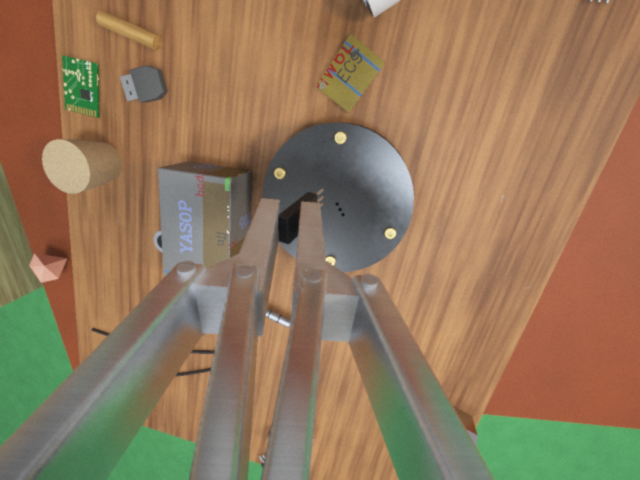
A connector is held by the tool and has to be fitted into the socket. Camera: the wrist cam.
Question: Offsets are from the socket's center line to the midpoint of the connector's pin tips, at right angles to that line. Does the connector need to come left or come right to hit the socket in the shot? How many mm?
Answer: Right, 2.7 mm
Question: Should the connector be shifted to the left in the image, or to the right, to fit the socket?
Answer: It should be shifted to the right.
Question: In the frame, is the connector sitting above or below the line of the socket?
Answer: Above
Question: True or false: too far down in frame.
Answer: False
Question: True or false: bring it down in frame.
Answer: True
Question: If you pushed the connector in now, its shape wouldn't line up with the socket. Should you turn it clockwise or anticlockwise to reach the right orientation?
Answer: Turn it anticlockwise.
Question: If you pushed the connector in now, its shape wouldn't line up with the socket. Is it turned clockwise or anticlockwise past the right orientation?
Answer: It's turned clockwise past it.
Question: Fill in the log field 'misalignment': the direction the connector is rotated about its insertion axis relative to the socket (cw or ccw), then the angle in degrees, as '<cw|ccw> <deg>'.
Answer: cw 37
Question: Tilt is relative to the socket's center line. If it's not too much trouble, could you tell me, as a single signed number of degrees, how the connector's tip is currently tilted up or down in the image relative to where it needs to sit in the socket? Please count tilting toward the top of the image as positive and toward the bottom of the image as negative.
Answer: +13°
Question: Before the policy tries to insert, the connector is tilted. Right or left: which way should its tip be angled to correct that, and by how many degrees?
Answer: Left, 18 degrees
